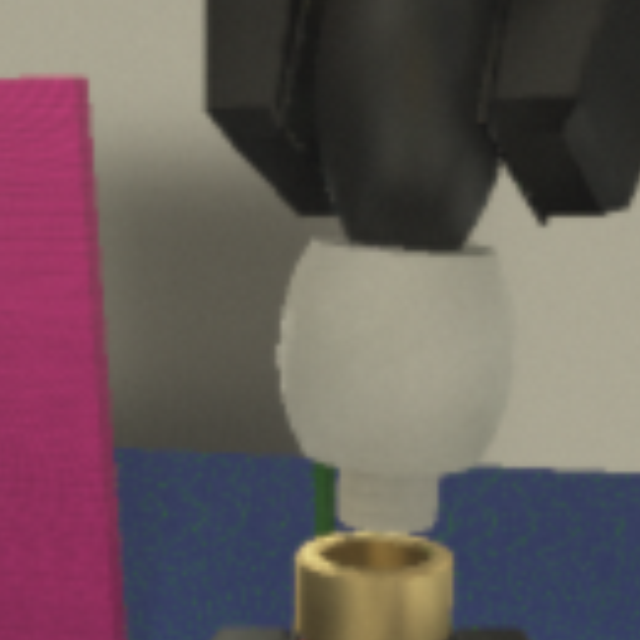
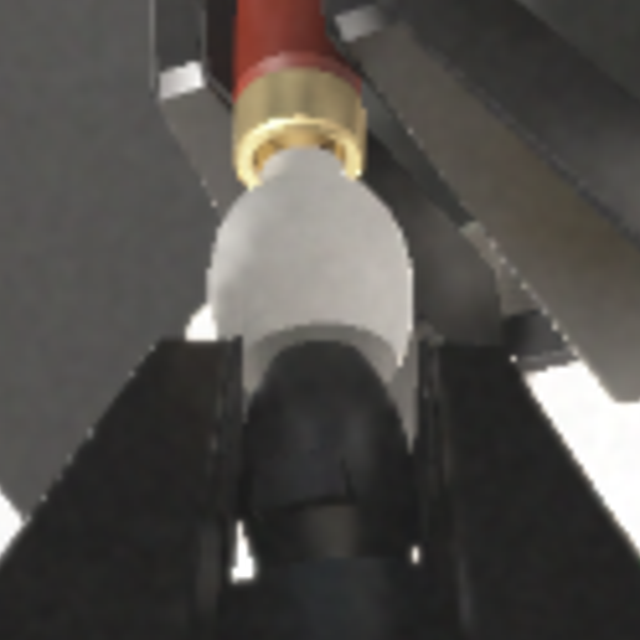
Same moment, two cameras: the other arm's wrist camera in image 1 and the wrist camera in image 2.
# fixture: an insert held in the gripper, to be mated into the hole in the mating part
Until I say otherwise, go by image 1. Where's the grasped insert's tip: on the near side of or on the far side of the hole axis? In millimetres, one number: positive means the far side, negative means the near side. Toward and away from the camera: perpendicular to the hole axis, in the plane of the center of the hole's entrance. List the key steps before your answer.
Image 1: tip at (386, 519), hole at (375, 551)
Image 2: tip at (302, 172), hole at (299, 163)
Let g be the gap along the axis, d the offset away from image 1's camera, and s the offset to the right in image 1
s ≈ 0.8 mm
In image 1 it looks 2.6 mm out along the axis: 0.96 g + 0.27 d = 2.6
In image 2 it looks 0.8 mm out along the axis: 0.77 g - 0.58 d - 0.26 s = 0.8
Solving: g = 2.3 mm, d = 1.4 mm
So: 1.4
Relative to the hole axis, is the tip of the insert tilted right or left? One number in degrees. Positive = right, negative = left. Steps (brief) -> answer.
Tip at (386, 519)
30 mm back along its center line: (413, 126)
If it were straight, that would be at (396, 125)
The difference has a component of 16.9 px right
At about 13.62 px/mm, that's 16.9 / 13.62 = 1.2 mm
Its back end leans asin(1.2 / 30) = 2° that way, so its tip points left
So: -2
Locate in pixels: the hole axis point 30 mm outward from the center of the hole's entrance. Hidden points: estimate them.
(384, 157)
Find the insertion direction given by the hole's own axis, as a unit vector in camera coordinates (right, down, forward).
[-0.03, 0.95, 0.30]
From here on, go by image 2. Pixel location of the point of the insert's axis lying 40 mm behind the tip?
(333, 565)
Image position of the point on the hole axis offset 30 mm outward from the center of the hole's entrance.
(305, 439)
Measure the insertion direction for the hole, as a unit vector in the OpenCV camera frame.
[-0.03, -0.84, 0.55]
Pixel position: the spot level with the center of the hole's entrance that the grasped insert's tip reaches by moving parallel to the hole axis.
(301, 153)
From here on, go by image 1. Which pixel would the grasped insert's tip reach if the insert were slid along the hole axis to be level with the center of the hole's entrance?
(385, 547)
